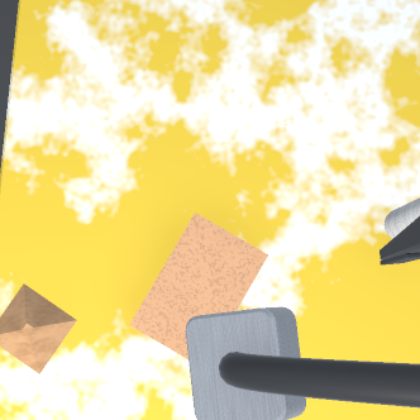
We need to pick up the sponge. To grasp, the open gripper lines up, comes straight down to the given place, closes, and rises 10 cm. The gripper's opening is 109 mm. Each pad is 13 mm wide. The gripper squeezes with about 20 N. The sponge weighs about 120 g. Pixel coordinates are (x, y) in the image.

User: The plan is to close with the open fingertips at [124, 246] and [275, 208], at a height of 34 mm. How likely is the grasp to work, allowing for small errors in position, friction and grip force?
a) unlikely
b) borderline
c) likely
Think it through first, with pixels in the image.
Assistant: Way in: clear.
Between the pads: nothing. They close 8 mm short of it.
Answer: a
